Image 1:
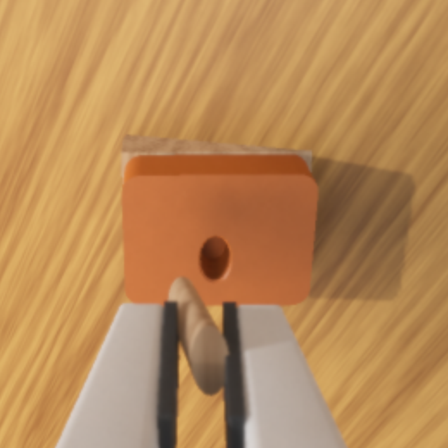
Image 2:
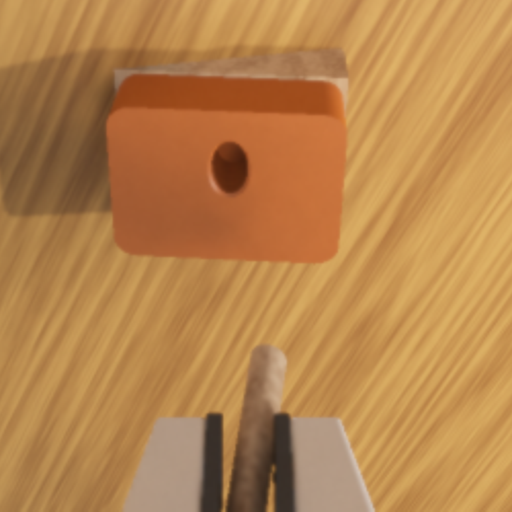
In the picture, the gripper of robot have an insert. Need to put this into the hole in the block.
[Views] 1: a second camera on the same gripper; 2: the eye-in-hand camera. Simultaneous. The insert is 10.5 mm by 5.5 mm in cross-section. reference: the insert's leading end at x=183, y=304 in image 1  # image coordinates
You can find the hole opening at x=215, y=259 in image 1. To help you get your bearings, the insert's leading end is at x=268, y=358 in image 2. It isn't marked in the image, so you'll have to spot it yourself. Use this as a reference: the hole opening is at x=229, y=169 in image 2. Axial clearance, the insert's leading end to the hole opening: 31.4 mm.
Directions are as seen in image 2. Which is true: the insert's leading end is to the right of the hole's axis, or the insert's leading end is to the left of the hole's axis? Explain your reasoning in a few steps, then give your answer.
Tip at x=268, y=358, hole at x=229, y=169
Gap along the axis ≈ 31.4 mm
Pushed straight in, it lands at x=272, y=216
Its miss has a component of 45.6 px to the right
Scale that way ≈ 5.32 px/mm
Offset = 45.6 / 5.32 = 8.6 mm
=> Right

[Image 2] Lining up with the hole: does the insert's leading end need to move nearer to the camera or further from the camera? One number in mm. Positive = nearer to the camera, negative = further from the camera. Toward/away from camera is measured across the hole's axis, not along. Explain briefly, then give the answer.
Image 2: tip at x=268, y=358, hole at x=229, y=169
Image 1: tip at x=183, y=304, hole at x=215, y=259
Let g be the gap along the axis, d the offset away from image 2's camera, and s the offset to the right in image 2
s ≈ 8.6 mm
In image 2 it looks 27.2 mm out along the axis: 0.63 g + 0.78 d - 0.04 s = 27.2
In image 1 it looks 7.3 mm out along the axis: 0.54 g - 0.83 d - 0.13 s = 7.3
Solving: g = 31.2 mm, d = 10.1 mm
=> 10.1

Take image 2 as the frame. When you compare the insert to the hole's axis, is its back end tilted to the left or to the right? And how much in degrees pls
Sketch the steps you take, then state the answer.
Tip at x=268, y=358
10 mm back along its center line: x=258, y=430
If it were straight, that would be at x=267, y=419
The difference has a component of 8.0 px to the left
At about 6.98 px/mm, that's 8.0 / 6.98 = 1.1 mm
Its back end leans asin(1.1 / 10) = 6° that way, so its tip points to the right
=> Left, 6°

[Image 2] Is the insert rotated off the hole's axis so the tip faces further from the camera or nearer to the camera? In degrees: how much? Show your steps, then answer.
If it were straight, the insert would be seen about 50° from end-on
It's seen about 69° from end-on
Its back end leans 69 - 50 = 19° further from the camera, so its tip points nearer to the camera
=> Nearer, 19°
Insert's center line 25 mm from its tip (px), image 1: x=208, y=358
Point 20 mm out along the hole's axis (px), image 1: x=222, y=312
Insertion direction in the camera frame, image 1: [0.02, -0.37, 0.93]
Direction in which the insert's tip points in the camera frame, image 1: [-0.11, -0.07, 0.99]
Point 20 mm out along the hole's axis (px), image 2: x=221, y=249
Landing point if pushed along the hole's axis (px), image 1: x=179, y=220
